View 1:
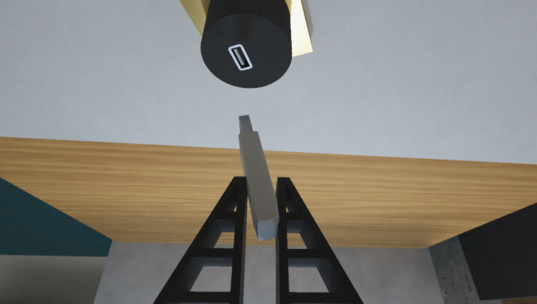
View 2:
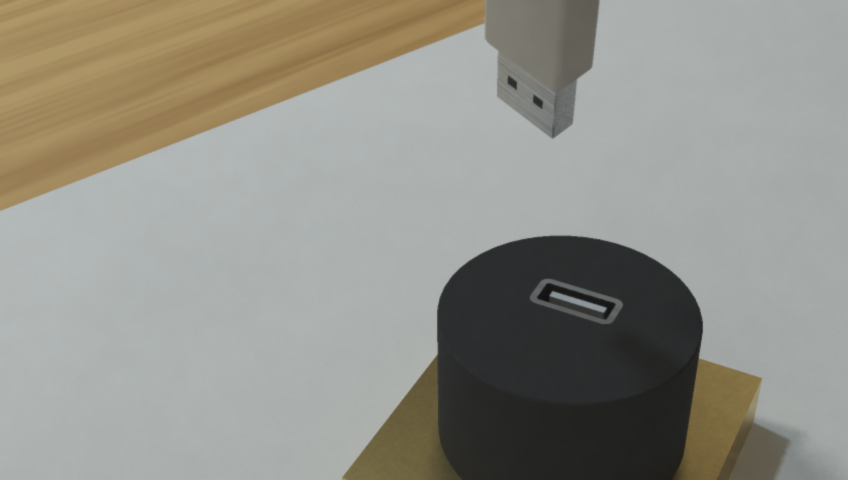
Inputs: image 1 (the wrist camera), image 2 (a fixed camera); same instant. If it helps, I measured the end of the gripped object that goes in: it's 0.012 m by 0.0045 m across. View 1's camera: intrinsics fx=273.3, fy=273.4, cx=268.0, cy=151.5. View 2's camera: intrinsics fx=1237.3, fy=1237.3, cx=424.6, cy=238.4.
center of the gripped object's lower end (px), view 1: (244, 125)
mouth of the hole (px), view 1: (240, 57)
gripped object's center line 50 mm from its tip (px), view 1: (268, 229)
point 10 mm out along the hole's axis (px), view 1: (239, 72)
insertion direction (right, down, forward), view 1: [0.01, -0.85, 0.52]
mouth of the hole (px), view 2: (576, 301)
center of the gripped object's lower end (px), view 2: (534, 110)
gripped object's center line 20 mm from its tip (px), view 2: (540, 12)
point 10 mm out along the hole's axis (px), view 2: (579, 252)
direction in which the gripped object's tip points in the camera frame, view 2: [0.03, 0.59, 0.81]
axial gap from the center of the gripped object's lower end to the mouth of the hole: 33.9 mm
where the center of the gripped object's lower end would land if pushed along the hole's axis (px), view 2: (526, 287)
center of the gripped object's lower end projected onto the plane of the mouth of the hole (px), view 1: (248, 71)
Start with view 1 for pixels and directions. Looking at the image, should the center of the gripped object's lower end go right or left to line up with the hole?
left
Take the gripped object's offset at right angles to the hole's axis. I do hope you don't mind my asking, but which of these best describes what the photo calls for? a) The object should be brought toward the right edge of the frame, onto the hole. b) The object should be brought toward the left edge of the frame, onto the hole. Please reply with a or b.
b
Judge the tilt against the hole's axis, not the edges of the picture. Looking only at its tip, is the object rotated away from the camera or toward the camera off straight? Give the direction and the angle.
Away from the camera, 14°
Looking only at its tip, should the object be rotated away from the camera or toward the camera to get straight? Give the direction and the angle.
Toward the camera, 14°
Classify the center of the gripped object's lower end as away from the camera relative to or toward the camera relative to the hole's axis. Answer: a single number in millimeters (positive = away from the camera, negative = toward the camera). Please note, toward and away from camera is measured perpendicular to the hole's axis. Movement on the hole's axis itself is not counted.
7.6
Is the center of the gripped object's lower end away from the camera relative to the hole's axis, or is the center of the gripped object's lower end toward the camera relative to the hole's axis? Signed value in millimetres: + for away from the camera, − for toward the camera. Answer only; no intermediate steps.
7.6
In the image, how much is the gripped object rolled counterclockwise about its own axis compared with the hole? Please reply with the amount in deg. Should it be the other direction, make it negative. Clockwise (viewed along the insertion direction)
-20
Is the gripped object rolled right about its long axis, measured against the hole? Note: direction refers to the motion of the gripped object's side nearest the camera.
yes
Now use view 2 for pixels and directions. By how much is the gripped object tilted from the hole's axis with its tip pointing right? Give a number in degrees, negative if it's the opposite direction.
-1
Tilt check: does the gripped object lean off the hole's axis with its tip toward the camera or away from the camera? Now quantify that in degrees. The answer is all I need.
away, 17°
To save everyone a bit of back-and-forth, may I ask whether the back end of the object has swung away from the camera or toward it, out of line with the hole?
Toward
